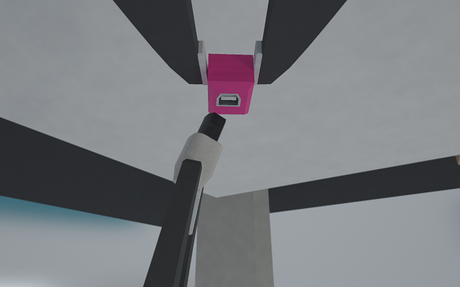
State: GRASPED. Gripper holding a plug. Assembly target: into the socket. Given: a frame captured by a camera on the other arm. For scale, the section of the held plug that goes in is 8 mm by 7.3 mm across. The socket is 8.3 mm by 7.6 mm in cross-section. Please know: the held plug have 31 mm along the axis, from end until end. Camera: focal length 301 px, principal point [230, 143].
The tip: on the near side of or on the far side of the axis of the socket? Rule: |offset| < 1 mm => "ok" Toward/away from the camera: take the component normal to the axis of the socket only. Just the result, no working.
ok
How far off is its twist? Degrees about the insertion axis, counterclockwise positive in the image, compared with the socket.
-26.7
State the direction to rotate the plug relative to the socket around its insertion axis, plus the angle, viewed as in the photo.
counterclockwise, 26.7°
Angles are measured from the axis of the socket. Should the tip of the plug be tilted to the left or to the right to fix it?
The tip should be tilted to the left.
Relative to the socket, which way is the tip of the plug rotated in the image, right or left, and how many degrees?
Right, 20.3 degrees
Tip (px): [216, 118]
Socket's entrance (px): [228, 100]
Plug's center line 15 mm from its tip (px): [202, 149]
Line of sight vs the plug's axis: 60.5 degrees
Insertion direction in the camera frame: [-0.01, -0.90, 0.43]
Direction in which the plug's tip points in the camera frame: [0.34, -0.83, 0.44]
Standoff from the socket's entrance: 9.1 mm
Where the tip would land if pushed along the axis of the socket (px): [216, 99]
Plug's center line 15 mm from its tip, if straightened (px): [216, 152]
